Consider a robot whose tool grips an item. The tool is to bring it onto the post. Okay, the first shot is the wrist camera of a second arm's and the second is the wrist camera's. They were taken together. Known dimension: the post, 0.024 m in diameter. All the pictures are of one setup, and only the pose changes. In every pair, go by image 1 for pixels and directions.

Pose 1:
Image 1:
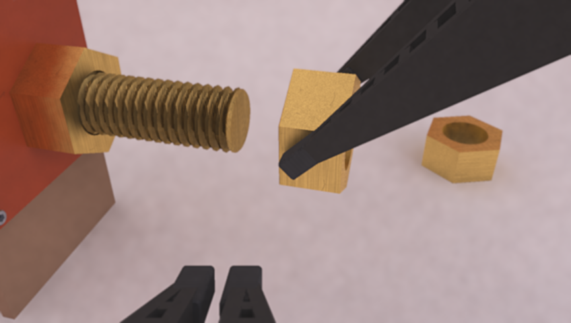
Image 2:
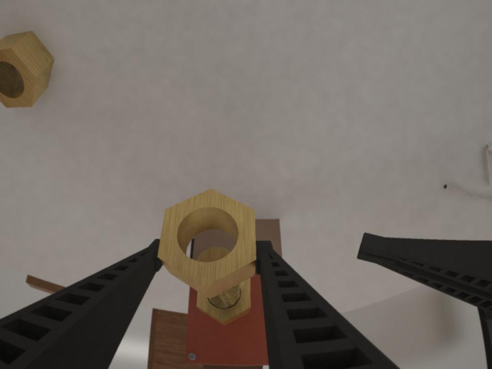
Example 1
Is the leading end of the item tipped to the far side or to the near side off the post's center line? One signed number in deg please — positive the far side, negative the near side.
0
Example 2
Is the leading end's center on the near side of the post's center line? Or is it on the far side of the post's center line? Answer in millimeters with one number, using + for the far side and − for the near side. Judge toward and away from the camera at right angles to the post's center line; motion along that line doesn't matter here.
0.0
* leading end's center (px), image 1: (292, 127)
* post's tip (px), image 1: (241, 121)
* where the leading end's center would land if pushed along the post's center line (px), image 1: (241, 120)

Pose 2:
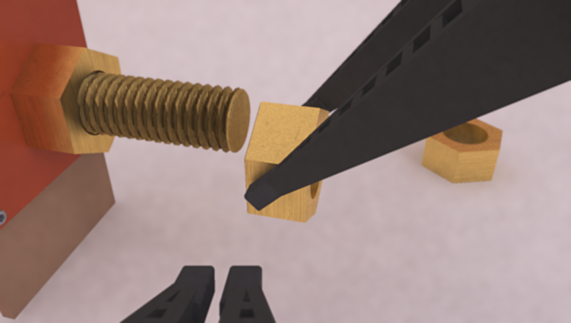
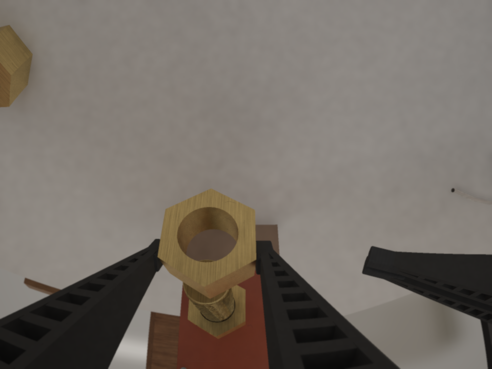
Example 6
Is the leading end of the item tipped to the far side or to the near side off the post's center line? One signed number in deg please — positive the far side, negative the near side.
0
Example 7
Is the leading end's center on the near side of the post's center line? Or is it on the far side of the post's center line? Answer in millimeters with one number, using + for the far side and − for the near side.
3.3
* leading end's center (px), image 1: (262, 156)
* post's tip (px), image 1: (241, 121)
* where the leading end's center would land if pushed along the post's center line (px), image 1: (239, 153)
